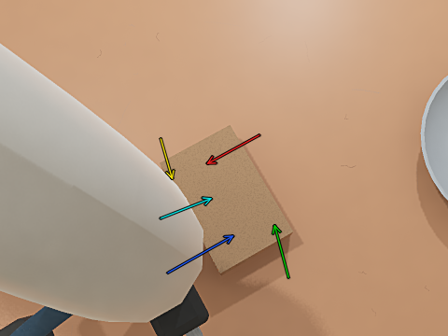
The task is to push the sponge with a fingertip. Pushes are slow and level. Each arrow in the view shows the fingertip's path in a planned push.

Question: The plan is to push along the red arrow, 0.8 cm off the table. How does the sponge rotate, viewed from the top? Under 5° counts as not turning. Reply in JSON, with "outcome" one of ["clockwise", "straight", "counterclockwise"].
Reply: {"outcome": "counterclockwise"}
